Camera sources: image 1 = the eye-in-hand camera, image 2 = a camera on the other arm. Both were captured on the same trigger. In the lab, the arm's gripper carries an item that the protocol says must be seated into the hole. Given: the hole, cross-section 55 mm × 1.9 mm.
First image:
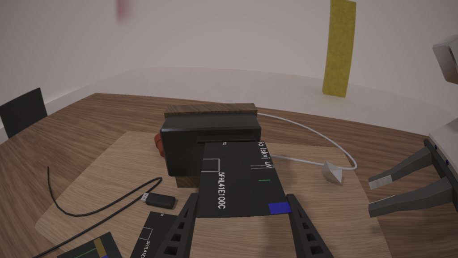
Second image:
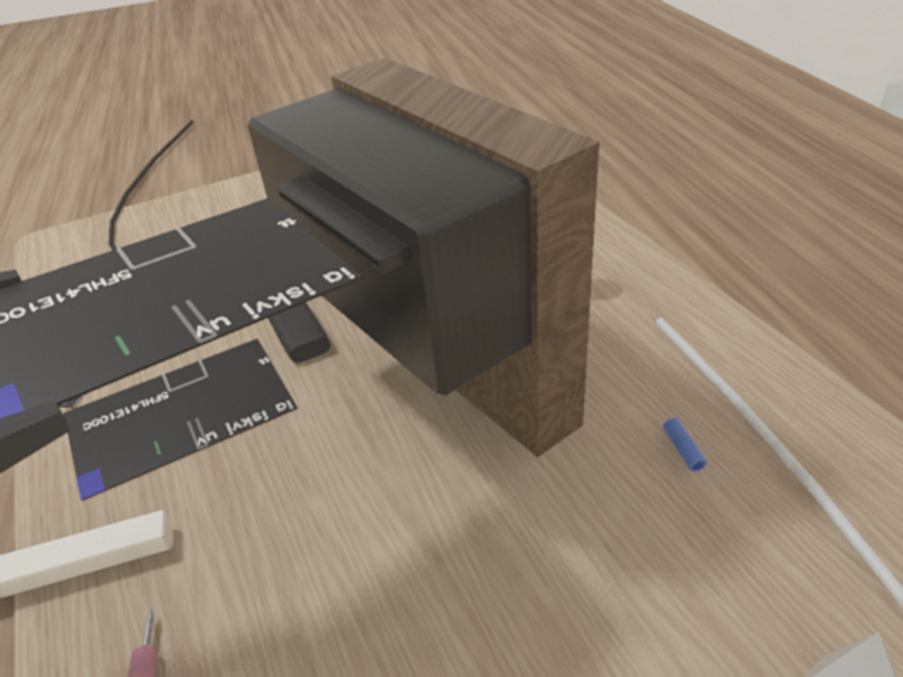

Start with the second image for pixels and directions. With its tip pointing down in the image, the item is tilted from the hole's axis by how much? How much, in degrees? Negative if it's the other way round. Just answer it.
3
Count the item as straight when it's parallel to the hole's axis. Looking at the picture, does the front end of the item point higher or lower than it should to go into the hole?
lower
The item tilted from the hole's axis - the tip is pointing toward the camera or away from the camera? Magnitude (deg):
0°
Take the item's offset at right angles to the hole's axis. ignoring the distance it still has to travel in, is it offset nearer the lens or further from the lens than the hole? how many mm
nearer the lens, 9 mm
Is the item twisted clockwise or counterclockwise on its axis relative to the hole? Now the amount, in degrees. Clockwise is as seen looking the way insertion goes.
0°
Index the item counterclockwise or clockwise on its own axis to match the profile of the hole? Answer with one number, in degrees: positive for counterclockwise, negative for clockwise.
0
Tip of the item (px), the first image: (235, 142)
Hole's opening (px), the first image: (226, 142)
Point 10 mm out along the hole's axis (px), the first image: (226, 147)
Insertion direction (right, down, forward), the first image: [-0.08, -0.46, 0.88]
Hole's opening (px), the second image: (324, 226)
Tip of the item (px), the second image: (311, 234)
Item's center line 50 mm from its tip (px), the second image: (125, 303)
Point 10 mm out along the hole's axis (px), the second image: (294, 239)
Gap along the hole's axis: 8 mm
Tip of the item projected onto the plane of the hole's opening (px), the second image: (336, 223)
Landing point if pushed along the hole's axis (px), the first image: (234, 138)
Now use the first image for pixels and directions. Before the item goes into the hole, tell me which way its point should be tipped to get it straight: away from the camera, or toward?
Toward
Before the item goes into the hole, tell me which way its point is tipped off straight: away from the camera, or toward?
Away
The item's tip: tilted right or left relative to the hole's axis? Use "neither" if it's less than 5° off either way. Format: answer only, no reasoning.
neither
